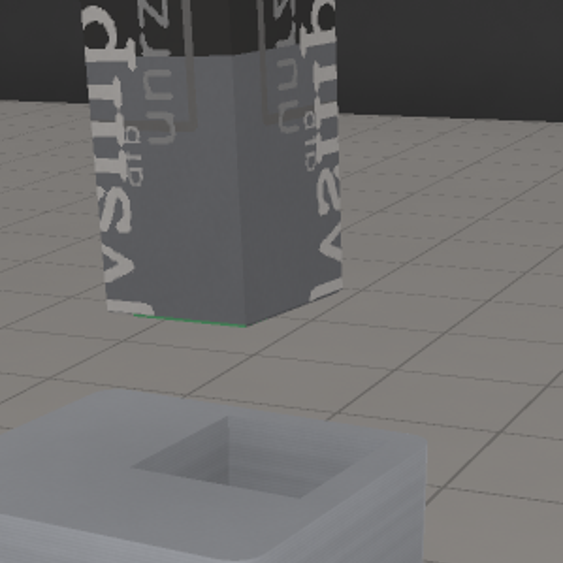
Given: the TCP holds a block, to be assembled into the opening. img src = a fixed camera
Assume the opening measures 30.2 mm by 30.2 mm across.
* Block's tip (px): [226, 303]
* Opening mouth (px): [261, 454]
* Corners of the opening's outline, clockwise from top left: [129, 467], [228, 415], [389, 441], [299, 498]
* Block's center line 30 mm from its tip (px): [213, 89]
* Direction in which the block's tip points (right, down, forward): [0.07, 0.91, 0.42]
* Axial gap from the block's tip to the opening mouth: 26 mm
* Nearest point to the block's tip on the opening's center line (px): [260, 292]
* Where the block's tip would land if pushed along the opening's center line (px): [228, 468]

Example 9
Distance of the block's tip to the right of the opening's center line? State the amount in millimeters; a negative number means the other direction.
-5

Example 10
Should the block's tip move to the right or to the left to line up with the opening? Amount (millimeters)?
Right, 5 mm

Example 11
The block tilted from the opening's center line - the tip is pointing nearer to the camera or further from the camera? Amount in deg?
Nearer, 1.4 degrees

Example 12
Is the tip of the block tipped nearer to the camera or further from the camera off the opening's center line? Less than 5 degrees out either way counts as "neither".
neither

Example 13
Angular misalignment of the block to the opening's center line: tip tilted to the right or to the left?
Right

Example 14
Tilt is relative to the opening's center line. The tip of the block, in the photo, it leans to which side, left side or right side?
right

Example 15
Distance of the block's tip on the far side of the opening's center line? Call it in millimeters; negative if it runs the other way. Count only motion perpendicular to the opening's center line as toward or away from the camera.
-7

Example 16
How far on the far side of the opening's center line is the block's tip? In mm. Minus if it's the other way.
-7

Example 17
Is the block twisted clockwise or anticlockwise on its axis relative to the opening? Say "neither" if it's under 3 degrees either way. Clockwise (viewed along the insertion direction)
Clockwise

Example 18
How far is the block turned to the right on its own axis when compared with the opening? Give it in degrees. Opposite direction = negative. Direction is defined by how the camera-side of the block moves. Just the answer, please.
-5.1
